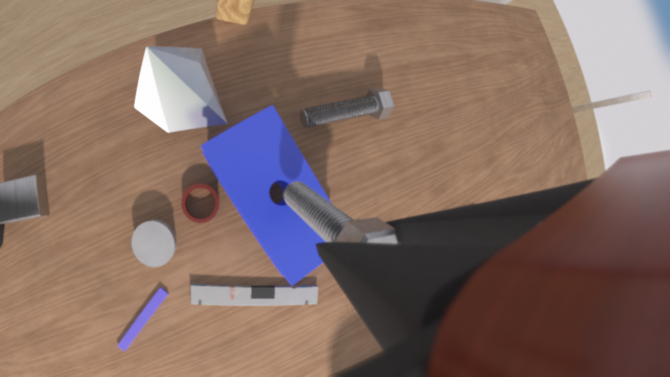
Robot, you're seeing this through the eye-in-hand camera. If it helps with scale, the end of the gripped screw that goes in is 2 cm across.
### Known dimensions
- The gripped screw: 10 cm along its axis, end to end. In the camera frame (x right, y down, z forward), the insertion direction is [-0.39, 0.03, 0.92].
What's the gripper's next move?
Swing the gripped screw's back end 8° left and 20° up in the image, pivoting on its tip. Move the gripped screw 7.0 mm left and 0.6 mm up in the image. Then push it straight in.
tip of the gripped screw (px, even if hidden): [295, 193]
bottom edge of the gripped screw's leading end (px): [293, 204]
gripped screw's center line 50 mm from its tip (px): [327, 220]
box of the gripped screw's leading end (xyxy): [283, 181, 306, 204]
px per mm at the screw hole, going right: 1.2
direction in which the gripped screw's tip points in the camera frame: [-0.50, -0.32, 0.81]
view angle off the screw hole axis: 13°
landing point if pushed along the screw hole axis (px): [290, 193]
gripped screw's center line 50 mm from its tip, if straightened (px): [317, 191]
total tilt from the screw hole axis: 22°
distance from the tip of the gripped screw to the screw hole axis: 7.1 mm
